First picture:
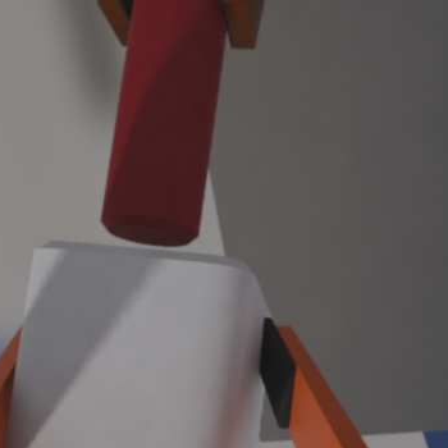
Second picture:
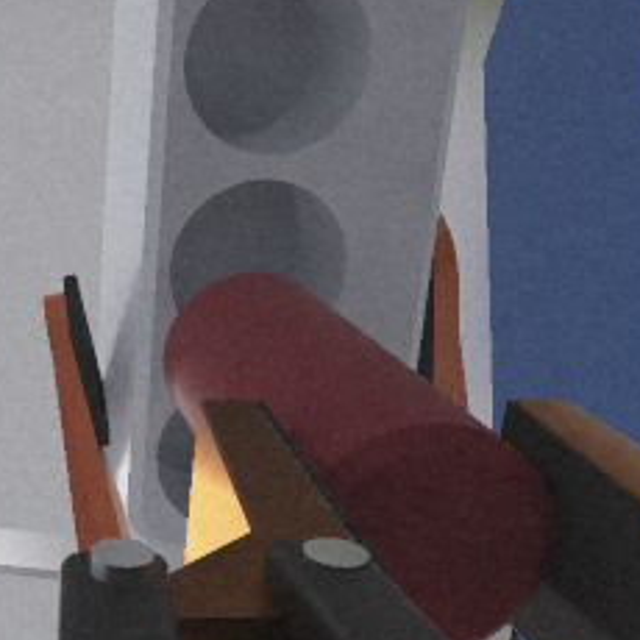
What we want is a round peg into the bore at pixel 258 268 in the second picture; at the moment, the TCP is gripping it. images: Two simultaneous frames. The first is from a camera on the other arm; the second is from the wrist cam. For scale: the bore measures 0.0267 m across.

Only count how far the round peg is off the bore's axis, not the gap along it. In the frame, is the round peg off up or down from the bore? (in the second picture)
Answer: down
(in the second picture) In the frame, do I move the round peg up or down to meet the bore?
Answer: up
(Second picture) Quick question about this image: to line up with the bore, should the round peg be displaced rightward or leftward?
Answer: It should be displaced rightward.
